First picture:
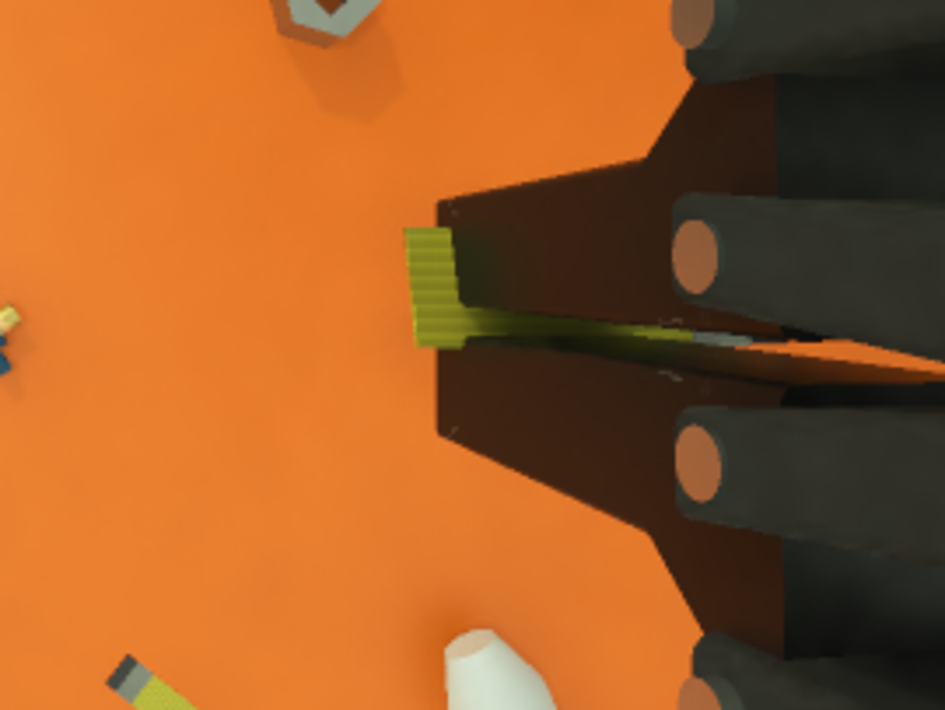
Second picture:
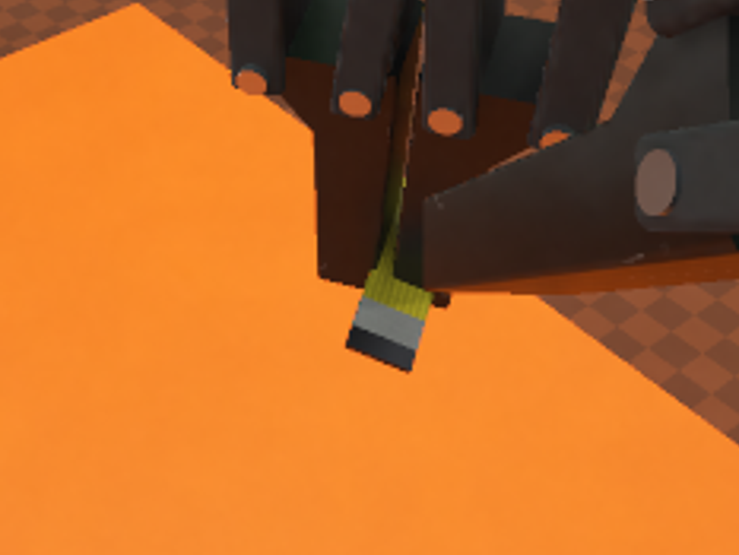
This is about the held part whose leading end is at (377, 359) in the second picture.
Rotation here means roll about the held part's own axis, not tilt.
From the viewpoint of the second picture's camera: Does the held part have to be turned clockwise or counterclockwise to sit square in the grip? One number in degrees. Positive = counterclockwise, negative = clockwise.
+14

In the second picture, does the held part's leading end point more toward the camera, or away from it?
Toward
